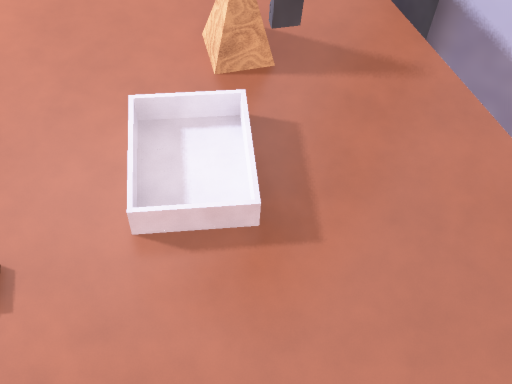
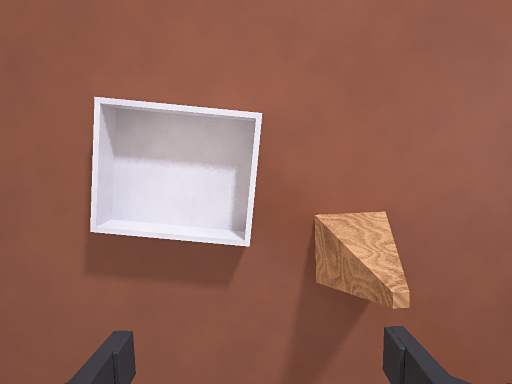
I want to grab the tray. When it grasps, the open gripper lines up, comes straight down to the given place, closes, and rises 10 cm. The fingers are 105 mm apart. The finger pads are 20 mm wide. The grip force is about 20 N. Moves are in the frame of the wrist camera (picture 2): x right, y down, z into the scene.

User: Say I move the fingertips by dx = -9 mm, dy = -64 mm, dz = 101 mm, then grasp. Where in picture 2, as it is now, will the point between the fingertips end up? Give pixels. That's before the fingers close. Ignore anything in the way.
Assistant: (245, 195)

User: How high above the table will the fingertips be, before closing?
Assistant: 30 mm

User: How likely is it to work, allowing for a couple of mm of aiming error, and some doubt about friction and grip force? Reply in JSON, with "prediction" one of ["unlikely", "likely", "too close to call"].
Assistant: {"prediction": "too close to call"}
